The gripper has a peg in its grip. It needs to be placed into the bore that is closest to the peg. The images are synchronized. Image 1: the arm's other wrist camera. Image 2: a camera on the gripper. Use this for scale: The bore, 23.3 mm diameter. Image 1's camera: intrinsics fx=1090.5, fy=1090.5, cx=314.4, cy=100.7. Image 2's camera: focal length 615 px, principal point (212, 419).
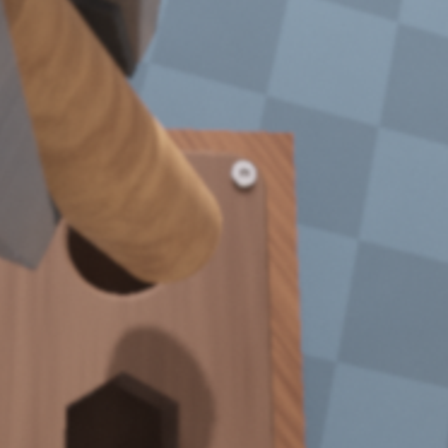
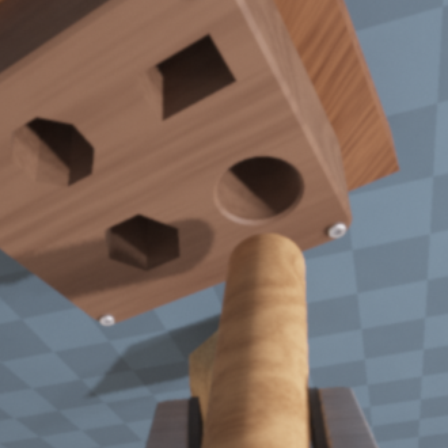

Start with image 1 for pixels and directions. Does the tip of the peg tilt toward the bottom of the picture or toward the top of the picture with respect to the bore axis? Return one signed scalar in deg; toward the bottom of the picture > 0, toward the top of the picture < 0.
3
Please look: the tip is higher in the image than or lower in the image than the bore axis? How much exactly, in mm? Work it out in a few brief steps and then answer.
Tip at (167, 228), bore at (124, 238)
Gap along the axis ≈ 21.2 mm
Pushed straight in, it lands at (153, 249)
Its miss has a component of 10.1 px toward the bottom of the picture
Scale that way ≈ 4.84 px/mm
Offset = 10.1 / 4.84 = 2.1 mm
Answer: 2.1 mm lower
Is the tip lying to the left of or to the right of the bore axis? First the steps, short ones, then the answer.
Tip at (167, 228), bore at (124, 238)
Gap along the axis ≈ 21.2 mm
Pushed straight in, it lands at (153, 249)
Its miss has a component of 29.6 px right
Scale that way ≈ 4.93 px/mm
Offset = 29.6 / 4.93 = 6.0 mm
Answer: right
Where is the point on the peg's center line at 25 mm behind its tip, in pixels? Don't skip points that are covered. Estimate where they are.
(129, 190)
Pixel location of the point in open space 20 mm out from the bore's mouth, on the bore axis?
(134, 217)
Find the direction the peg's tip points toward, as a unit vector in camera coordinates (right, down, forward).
[0.12, 0.36, 0.92]
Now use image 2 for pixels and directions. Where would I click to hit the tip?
(265, 268)
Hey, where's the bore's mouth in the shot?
(258, 192)
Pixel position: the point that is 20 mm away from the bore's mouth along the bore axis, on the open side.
(264, 249)
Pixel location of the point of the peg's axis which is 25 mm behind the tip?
(262, 322)
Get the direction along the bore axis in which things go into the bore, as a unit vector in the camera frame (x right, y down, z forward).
[-0.04, -0.90, 0.43]
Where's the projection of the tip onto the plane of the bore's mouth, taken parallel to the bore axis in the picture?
(260, 209)
